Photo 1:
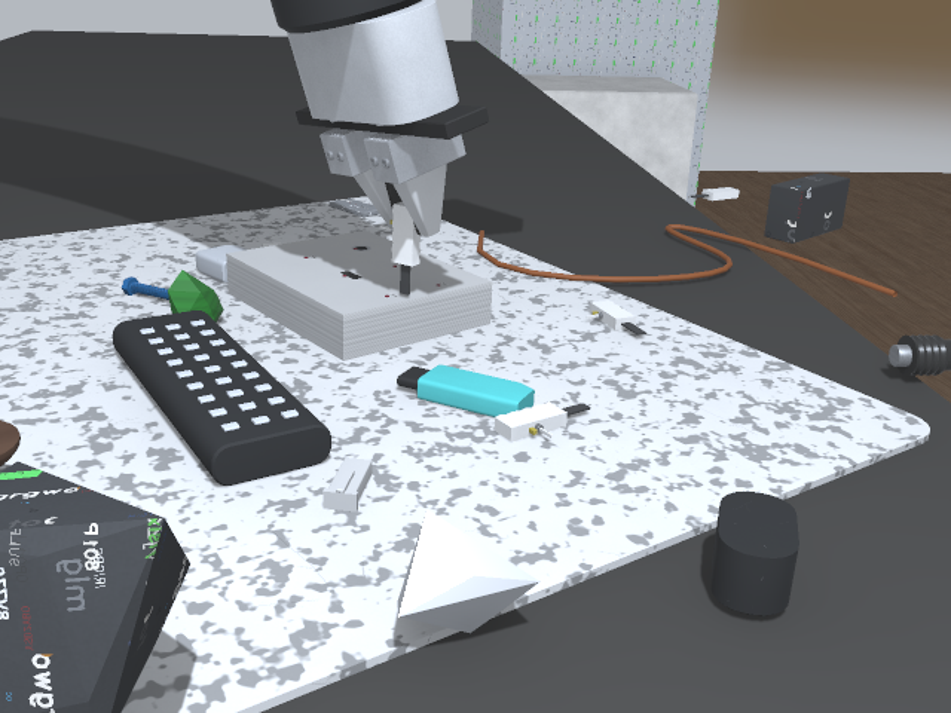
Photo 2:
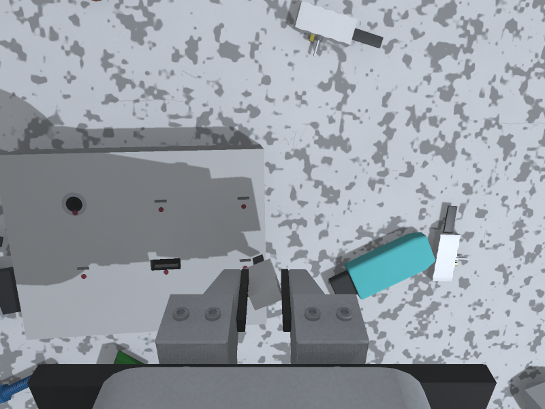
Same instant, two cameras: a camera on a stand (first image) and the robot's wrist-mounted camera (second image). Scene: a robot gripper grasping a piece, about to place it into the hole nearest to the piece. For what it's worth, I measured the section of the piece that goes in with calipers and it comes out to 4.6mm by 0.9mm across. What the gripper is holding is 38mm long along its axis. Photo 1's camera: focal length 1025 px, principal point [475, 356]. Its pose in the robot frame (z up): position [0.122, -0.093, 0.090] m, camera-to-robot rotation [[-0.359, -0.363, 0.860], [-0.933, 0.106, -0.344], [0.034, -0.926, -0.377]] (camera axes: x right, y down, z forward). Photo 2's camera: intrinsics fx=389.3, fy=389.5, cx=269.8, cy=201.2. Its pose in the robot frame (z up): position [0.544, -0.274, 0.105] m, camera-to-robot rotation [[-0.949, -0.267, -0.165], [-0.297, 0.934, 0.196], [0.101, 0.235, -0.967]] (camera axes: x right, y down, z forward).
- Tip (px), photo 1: [404, 294]
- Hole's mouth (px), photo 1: [393, 295]
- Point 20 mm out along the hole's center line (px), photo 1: [394, 250]
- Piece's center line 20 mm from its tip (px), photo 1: [405, 248]
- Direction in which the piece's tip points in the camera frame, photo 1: [-0.05, 0.93, 0.37]
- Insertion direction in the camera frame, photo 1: [-0.03, 0.93, 0.38]
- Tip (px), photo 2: [257, 257]
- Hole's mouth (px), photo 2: [245, 260]
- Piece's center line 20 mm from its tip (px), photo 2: [261, 275]
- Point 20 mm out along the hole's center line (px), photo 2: [247, 280]
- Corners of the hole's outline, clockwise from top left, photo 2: [239, 259], [250, 258], [250, 261], [239, 261]
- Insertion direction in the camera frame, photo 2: [-0.10, -0.24, 0.97]
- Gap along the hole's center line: 1.7 mm
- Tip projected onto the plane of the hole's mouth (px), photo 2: [257, 255]
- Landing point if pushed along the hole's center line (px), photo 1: [404, 297]

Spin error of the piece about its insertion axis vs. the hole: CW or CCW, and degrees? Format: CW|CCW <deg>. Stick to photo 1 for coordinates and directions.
CCW 19.9

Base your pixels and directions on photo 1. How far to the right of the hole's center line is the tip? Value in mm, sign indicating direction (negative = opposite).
4.6

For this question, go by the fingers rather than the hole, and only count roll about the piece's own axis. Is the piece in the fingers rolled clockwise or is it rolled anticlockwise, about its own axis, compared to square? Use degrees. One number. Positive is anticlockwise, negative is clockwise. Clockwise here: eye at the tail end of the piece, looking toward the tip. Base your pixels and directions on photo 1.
20.7

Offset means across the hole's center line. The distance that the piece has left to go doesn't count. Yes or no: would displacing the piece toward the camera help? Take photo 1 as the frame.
No

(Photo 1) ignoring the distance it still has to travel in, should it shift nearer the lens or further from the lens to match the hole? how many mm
further from the lens, 3.2 mm

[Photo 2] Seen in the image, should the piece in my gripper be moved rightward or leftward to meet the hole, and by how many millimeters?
Leftward, 5.5 mm
